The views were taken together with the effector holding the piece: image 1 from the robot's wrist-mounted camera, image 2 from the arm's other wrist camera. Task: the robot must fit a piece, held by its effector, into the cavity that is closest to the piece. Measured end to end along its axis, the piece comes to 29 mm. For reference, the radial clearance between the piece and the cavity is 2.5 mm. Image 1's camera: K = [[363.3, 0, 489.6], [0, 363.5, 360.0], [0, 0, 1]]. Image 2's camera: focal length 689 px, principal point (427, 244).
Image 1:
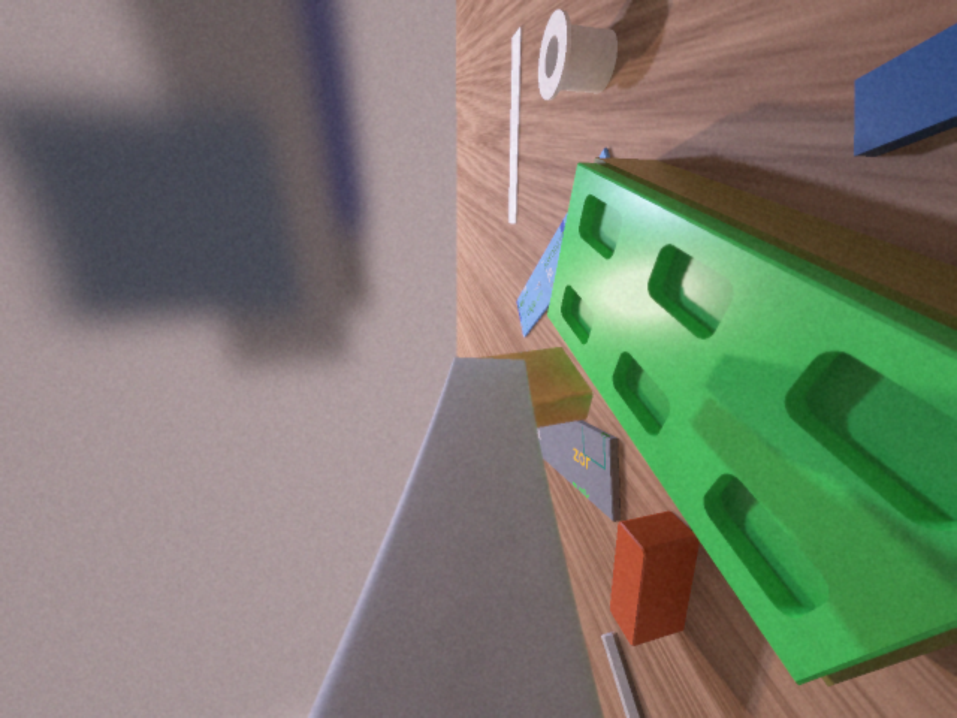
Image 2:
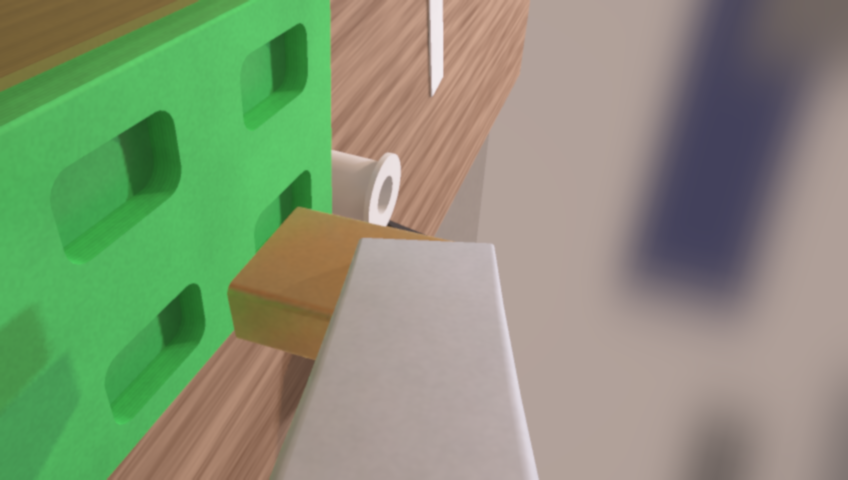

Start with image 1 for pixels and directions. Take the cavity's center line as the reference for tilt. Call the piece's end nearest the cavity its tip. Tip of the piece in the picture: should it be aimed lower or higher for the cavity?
lower
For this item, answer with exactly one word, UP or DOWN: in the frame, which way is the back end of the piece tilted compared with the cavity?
DOWN
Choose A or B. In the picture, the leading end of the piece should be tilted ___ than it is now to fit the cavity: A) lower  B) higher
A
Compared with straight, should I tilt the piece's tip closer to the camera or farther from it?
Farther from the camera.
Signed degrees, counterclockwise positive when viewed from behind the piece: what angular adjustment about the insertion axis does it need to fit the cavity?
-2
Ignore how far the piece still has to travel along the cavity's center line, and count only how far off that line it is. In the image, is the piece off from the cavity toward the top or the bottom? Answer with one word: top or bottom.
top
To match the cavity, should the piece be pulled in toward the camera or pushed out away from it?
Pushed out
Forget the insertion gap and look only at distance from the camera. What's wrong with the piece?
Too close to the camera.
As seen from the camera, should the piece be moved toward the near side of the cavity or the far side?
far
